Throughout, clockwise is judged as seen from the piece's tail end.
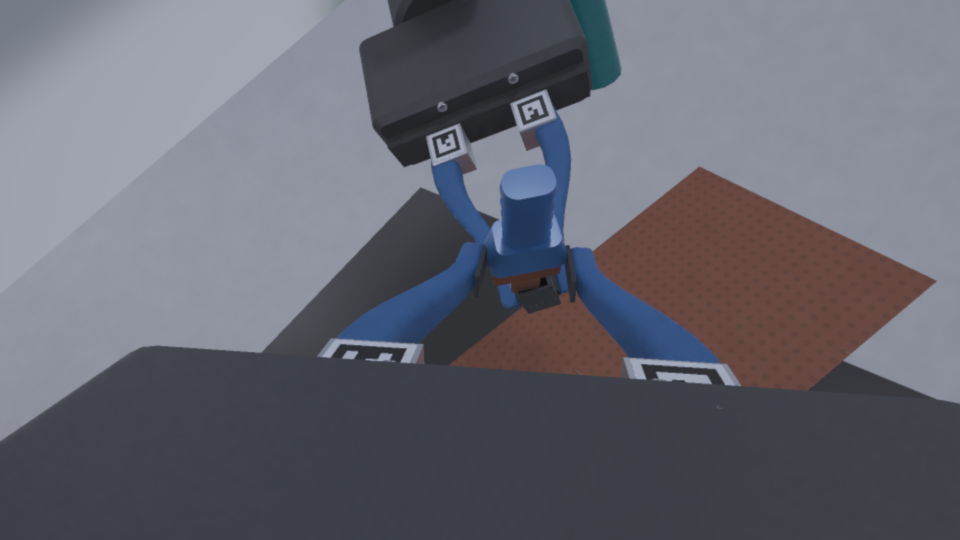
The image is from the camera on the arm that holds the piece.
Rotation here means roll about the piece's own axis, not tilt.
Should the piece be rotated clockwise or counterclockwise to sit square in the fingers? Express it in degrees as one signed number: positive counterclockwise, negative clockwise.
-15
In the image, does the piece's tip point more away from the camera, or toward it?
away
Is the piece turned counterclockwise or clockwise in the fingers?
counterclockwise
